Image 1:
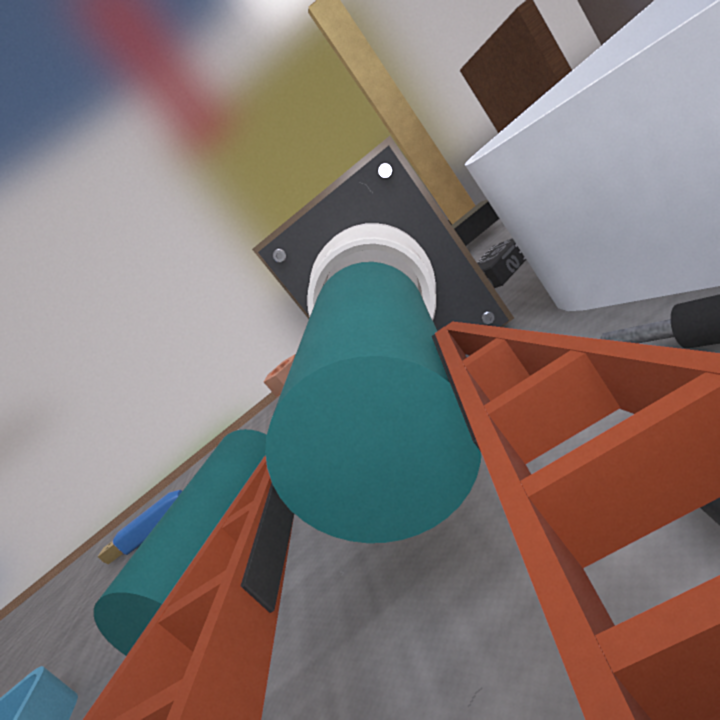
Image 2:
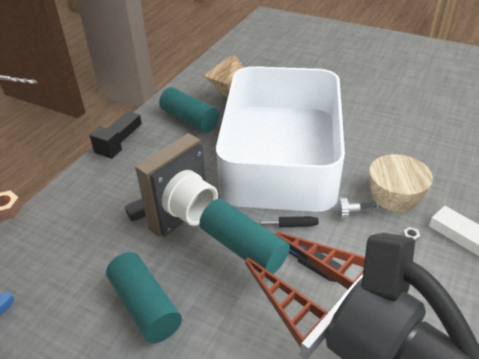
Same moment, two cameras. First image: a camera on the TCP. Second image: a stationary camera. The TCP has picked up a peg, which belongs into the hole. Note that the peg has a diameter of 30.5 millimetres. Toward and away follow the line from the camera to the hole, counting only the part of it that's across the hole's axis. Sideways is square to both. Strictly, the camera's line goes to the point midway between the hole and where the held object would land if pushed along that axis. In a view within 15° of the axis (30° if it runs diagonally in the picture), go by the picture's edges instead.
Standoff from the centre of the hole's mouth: 12 mm
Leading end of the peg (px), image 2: (212, 214)
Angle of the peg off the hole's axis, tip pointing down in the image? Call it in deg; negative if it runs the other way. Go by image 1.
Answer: -1.9
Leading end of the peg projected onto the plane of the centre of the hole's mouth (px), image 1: (370, 307)
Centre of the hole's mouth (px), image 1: (371, 303)
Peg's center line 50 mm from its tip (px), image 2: (257, 245)
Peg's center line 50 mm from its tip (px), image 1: (371, 394)
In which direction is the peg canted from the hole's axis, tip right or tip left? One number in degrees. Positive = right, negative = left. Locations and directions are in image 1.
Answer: -1.3
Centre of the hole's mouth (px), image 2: (202, 206)
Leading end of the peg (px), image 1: (369, 317)
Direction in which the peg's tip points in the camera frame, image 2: [-0.74, -0.46, 0.48]
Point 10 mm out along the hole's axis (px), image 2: (210, 211)
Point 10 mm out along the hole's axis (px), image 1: (371, 311)
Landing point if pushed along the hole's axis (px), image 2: (201, 207)
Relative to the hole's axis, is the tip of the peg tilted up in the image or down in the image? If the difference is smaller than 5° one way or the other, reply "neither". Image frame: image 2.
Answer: neither
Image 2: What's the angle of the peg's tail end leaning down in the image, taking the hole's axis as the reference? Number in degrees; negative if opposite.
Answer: 1.4
